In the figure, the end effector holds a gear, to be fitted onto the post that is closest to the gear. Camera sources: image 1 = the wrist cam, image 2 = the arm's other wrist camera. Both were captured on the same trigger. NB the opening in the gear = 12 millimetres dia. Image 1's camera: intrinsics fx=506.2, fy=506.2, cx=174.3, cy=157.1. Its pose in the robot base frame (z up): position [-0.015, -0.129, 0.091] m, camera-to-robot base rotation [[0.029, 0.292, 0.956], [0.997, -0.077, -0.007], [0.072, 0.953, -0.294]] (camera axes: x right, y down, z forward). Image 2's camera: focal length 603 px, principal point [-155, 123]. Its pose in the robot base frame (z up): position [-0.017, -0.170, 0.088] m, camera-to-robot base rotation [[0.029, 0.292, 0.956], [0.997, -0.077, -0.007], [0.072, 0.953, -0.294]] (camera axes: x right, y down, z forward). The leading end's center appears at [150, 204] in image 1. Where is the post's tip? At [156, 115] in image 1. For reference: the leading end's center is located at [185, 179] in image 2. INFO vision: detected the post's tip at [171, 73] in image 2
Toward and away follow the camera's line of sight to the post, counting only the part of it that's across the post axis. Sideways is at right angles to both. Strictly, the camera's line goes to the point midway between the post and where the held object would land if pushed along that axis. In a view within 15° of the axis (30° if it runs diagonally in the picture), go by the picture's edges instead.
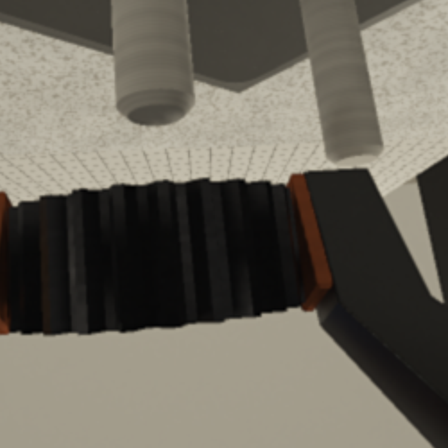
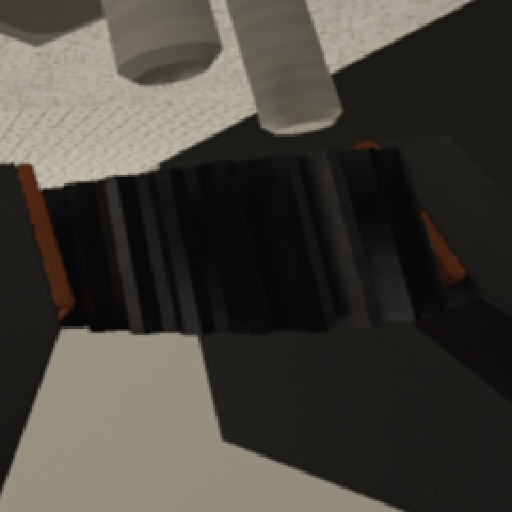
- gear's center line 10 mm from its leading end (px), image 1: [156, 281]
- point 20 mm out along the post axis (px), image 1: [165, 260]
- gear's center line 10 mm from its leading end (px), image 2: [204, 271]
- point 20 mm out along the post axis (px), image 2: [214, 245]
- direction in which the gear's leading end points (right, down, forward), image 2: [-0.09, -0.97, 0.21]
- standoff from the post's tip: 0.0126 m
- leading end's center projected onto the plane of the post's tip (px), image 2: [160, 73]
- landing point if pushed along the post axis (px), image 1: [145, 115]

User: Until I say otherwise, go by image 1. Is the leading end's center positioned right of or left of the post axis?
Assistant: left

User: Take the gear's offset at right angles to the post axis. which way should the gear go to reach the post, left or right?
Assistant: right

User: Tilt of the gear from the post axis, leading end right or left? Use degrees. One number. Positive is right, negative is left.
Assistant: -1

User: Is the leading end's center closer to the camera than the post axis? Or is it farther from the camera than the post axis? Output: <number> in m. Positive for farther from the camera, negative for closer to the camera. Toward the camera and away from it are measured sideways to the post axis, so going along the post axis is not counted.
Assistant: -0.0003

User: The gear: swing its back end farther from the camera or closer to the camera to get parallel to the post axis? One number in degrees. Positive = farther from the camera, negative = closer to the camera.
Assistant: -5

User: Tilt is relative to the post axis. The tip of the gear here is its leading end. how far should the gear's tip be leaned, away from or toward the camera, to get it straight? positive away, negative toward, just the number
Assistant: +5°
